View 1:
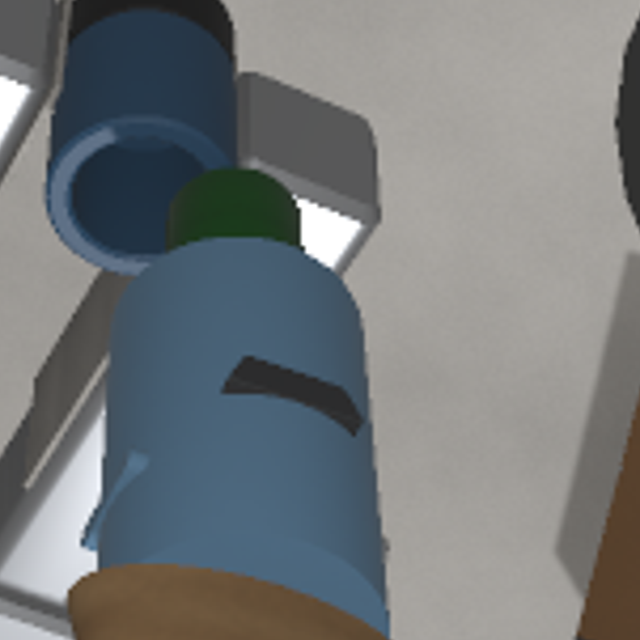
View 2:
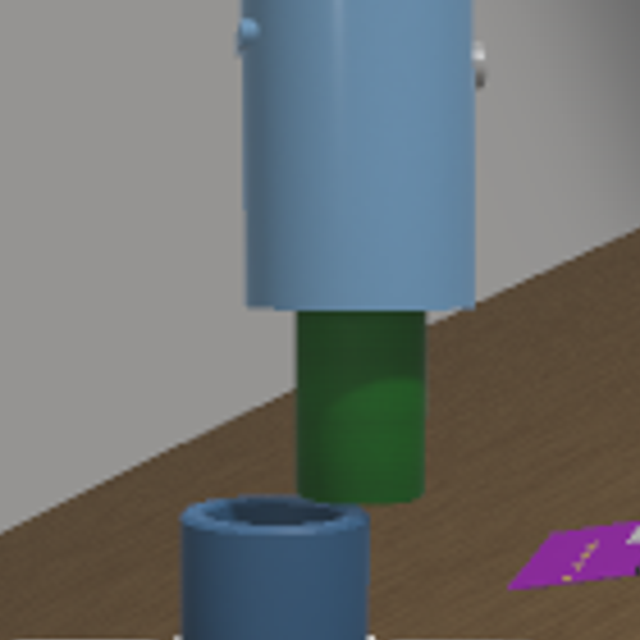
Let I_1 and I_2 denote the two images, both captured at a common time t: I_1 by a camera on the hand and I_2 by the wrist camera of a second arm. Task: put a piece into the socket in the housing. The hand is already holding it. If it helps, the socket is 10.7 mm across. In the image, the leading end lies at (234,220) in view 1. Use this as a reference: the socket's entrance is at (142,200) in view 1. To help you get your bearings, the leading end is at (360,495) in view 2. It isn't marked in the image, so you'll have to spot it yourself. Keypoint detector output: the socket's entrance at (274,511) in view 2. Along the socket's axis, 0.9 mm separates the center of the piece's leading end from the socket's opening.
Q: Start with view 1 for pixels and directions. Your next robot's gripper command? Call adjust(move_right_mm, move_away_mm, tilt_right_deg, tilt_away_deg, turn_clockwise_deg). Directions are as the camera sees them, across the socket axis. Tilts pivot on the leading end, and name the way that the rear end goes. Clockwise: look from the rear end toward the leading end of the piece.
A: adjust(-6.9, -1.1, 0, 1, 0)
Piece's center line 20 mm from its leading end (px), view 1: (237,386)
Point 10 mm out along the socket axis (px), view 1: (139,280)
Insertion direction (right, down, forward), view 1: [-0.02, -0.54, 0.84]
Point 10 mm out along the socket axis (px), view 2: (275,382)
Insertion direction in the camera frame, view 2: [0.00, 0.96, 0.26]
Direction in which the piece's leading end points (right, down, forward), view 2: [0.01, 0.97, 0.26]
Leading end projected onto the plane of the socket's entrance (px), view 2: (360,506)
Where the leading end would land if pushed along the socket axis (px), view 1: (234,213)
